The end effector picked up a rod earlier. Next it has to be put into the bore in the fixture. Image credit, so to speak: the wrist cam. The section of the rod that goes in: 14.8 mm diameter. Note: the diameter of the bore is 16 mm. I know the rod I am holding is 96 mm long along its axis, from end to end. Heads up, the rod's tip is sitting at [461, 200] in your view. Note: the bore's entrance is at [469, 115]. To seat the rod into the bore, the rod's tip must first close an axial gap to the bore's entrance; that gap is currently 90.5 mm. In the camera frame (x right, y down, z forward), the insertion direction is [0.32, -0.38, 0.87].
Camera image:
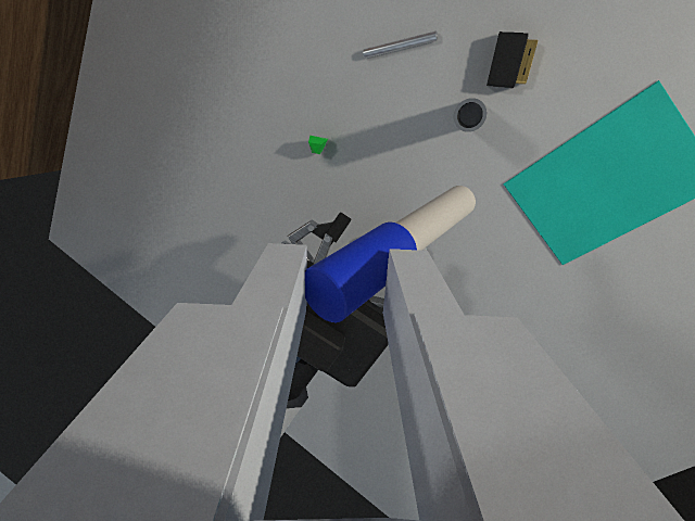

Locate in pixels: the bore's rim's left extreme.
[457, 115]
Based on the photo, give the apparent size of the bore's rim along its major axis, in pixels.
27 px
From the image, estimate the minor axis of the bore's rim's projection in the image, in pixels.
24 px
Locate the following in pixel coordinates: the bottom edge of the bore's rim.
[468, 128]
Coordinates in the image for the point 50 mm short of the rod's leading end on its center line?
[404, 239]
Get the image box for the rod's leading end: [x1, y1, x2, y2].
[449, 187, 474, 212]
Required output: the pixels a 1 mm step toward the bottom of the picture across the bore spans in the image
1.7
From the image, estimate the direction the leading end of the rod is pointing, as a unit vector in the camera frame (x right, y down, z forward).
[0.65, -0.41, 0.64]
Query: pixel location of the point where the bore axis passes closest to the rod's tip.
[465, 121]
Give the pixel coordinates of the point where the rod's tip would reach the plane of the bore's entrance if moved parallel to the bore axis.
[466, 169]
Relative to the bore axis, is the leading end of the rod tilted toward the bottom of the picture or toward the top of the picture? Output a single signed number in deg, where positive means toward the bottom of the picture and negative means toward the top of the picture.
-7.0
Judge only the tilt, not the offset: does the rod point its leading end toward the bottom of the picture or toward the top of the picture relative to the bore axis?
Up
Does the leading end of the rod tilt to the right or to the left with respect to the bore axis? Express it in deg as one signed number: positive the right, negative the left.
22.0
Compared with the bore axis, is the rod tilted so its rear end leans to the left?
Yes
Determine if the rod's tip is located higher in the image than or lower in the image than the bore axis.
Lower
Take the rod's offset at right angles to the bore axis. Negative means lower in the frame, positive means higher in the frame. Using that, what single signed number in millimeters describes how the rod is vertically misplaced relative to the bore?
-34.9 mm
